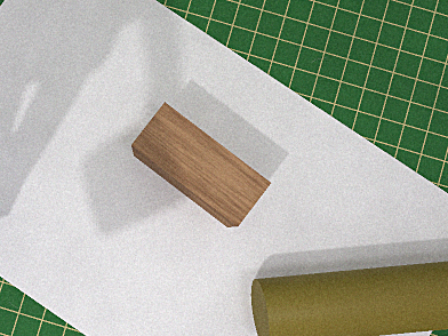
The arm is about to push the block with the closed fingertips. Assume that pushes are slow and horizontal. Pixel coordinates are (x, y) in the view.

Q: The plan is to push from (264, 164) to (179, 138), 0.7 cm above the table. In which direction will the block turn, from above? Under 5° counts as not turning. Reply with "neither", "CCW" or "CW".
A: CCW
